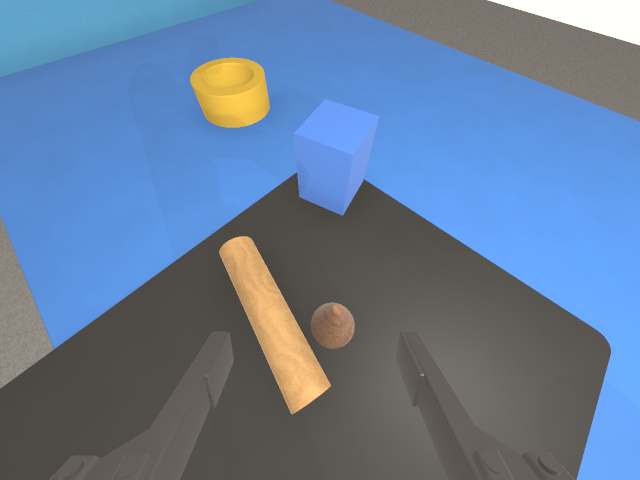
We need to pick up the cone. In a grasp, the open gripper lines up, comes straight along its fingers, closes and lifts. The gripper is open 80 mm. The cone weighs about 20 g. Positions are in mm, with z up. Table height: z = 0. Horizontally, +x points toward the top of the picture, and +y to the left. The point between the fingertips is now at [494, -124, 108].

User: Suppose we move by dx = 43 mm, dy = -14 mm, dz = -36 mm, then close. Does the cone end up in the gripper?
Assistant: No

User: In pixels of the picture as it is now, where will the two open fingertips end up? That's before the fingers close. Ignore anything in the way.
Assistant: [279, 284] and [391, 285]

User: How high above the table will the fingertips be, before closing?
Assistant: 72 mm
